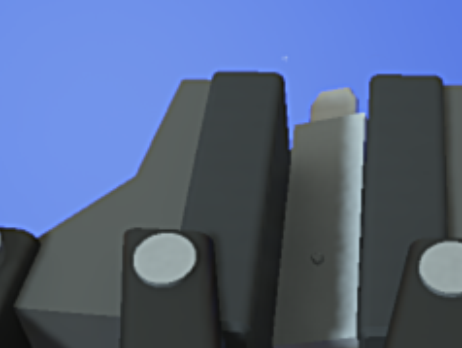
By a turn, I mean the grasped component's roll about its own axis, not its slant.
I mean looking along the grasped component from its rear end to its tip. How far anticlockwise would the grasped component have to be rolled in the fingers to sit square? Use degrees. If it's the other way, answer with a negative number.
-16
